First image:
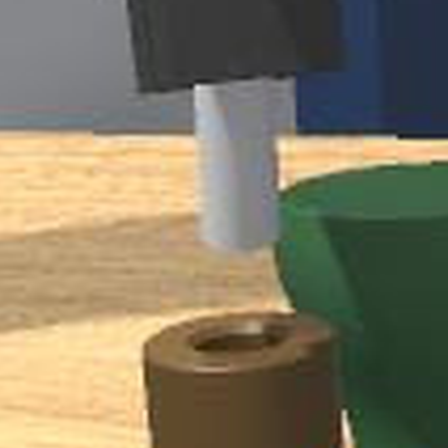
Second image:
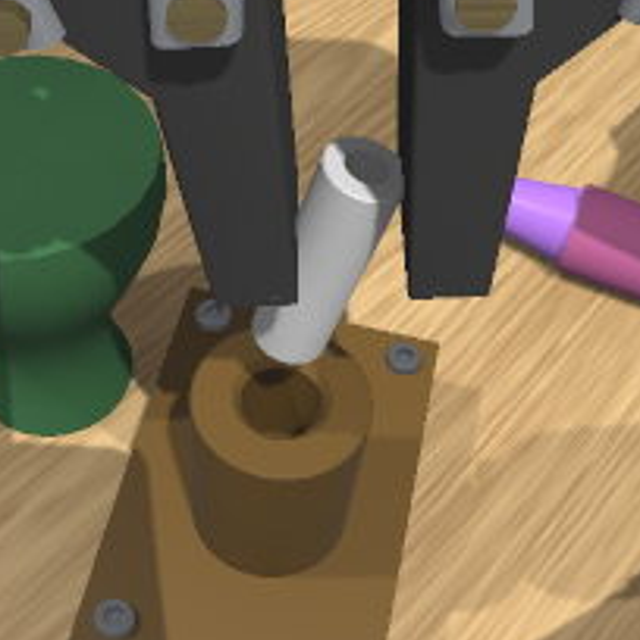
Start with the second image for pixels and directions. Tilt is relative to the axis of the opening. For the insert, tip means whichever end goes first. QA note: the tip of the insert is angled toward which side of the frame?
Left
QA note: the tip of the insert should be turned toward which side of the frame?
Right
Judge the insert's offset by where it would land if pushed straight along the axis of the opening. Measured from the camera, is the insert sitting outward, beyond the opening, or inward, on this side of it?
Outward
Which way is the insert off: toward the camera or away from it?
Away from the camera, 1.4 mm.
